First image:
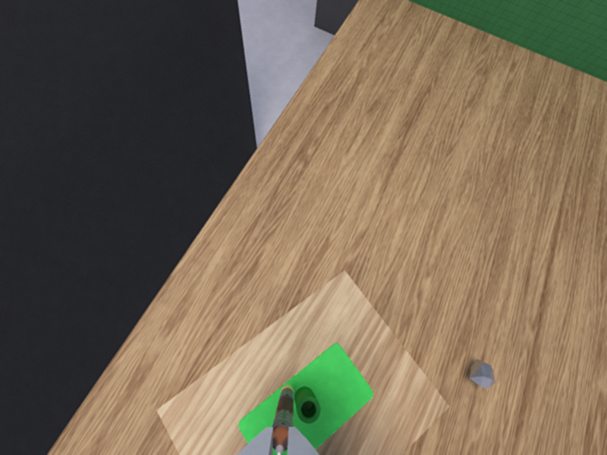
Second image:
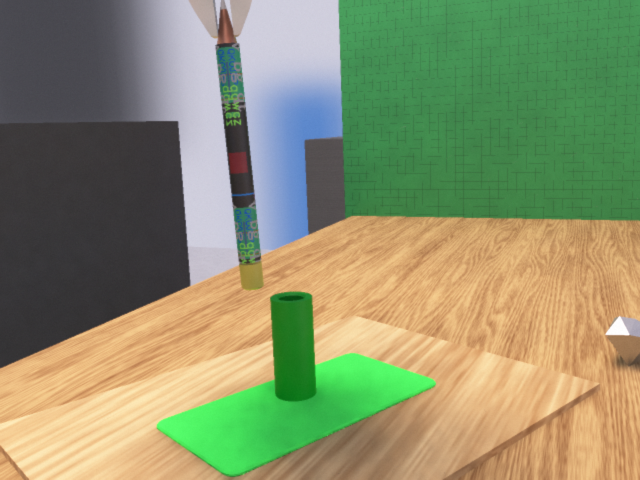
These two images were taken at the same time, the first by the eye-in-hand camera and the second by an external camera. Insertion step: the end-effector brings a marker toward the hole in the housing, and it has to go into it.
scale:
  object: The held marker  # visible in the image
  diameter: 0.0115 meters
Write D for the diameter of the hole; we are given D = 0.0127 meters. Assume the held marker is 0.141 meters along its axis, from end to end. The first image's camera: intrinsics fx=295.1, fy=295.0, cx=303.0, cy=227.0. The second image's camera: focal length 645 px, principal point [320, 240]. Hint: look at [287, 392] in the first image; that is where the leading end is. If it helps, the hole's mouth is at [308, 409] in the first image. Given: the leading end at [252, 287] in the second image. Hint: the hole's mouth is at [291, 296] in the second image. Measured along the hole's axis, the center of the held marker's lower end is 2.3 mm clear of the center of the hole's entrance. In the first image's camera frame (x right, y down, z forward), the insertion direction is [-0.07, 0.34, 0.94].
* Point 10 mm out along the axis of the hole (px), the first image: [309, 412]
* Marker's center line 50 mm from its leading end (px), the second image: [242, 190]
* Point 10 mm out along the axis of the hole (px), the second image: [290, 277]
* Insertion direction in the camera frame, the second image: [0.04, 0.98, 0.17]
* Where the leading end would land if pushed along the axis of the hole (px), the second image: [253, 292]
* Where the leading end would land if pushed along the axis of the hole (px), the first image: [287, 392]
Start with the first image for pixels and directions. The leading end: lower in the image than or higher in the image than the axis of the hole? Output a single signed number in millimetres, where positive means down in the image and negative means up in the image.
-13.8
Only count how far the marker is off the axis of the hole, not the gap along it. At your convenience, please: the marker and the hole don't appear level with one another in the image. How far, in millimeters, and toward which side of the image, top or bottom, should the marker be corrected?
Toward the bottom, 13.8 mm
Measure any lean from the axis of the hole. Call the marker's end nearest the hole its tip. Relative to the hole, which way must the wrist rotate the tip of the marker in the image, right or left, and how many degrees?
Left, 3 degrees
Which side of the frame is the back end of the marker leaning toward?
Left
